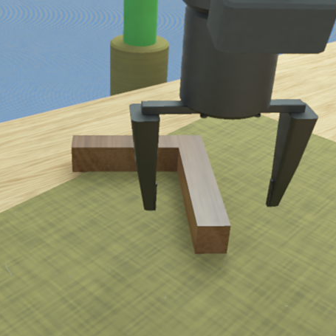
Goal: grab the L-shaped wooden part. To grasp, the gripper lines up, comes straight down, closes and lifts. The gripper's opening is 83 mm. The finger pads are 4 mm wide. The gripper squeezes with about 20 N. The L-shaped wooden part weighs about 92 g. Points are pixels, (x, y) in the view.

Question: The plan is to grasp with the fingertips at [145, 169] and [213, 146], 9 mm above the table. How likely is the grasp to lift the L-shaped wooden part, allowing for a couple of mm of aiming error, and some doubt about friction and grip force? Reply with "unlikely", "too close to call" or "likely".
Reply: likely
